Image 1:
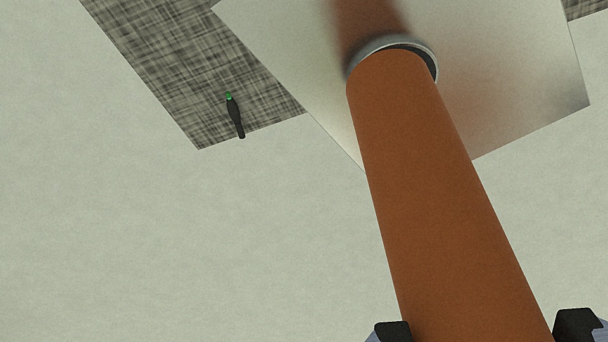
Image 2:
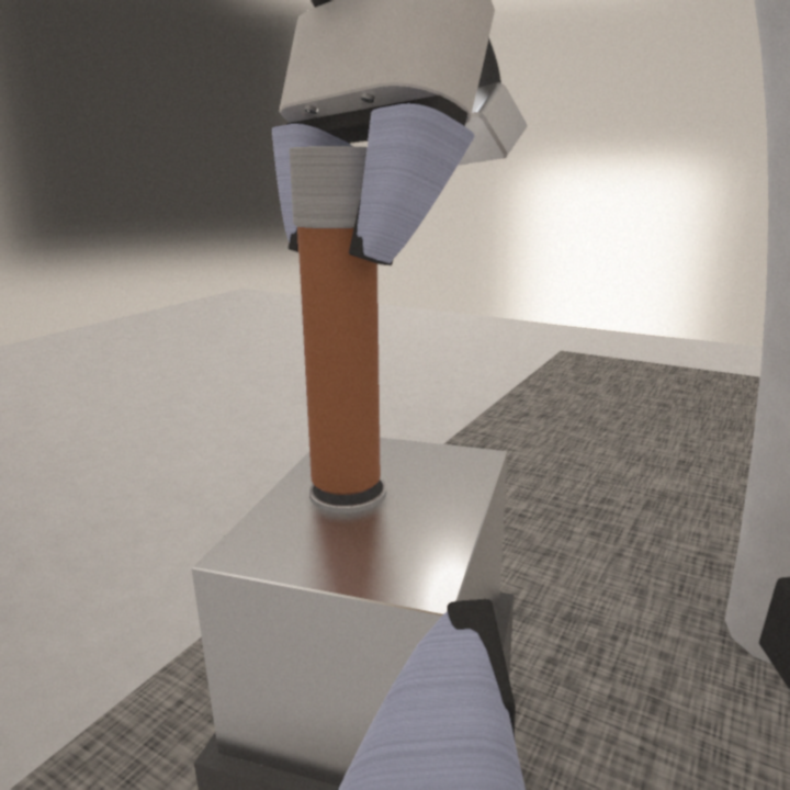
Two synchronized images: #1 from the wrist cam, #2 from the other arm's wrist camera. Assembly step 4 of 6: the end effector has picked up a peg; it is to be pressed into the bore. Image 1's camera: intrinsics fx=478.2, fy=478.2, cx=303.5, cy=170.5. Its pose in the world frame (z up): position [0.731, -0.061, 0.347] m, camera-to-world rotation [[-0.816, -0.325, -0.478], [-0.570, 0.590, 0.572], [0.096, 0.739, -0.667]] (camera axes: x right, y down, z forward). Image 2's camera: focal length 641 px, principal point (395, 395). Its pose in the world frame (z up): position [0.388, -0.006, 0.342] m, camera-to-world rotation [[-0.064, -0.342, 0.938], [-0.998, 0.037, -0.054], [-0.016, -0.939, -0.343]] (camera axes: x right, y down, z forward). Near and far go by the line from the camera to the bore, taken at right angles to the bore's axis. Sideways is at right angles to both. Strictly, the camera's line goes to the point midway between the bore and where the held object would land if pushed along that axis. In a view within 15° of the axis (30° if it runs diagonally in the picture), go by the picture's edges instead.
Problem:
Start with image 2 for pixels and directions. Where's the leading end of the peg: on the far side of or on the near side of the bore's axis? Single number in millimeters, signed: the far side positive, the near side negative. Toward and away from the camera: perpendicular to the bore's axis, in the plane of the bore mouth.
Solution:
+3.8
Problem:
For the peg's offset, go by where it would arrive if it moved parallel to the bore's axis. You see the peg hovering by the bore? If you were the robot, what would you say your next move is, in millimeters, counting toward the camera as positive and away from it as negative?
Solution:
+3.8 mm
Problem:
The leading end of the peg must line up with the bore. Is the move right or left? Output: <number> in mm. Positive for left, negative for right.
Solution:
-0.8
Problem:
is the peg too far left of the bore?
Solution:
yes
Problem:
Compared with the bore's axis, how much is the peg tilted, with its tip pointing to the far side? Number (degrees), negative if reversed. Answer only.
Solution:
-0.5
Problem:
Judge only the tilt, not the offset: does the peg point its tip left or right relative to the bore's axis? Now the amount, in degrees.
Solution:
0.7° left
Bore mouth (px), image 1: (394, 82)
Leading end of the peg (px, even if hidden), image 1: (386, 81)
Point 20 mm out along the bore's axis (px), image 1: (407, 118)
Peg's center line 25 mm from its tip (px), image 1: (402, 128)
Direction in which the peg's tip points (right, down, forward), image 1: [-0.10, -0.73, 0.68]
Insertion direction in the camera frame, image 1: [-0.10, -0.74, 0.67]
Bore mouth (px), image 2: (348, 487)
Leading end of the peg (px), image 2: (345, 480)
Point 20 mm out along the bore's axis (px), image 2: (346, 444)
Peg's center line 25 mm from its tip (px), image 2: (344, 426)
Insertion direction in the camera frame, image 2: [0.02, 0.94, 0.34]
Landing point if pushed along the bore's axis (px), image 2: (346, 483)
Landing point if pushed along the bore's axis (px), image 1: (385, 79)
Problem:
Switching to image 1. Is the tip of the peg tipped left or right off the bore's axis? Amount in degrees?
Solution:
0.3° left
